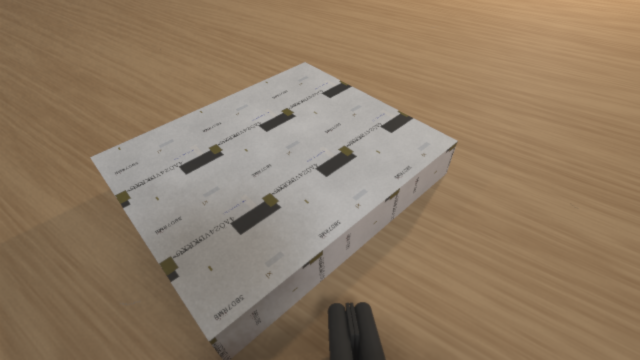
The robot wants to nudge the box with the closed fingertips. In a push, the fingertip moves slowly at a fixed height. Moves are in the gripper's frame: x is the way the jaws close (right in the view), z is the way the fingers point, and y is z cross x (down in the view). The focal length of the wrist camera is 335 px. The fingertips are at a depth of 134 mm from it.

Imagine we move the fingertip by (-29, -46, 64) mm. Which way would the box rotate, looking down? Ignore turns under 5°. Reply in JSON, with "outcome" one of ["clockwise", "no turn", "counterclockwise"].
{"outcome": "no turn"}

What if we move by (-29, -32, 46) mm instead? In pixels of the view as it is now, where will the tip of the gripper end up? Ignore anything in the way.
(283, 216)

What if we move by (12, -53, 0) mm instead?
(377, 191)
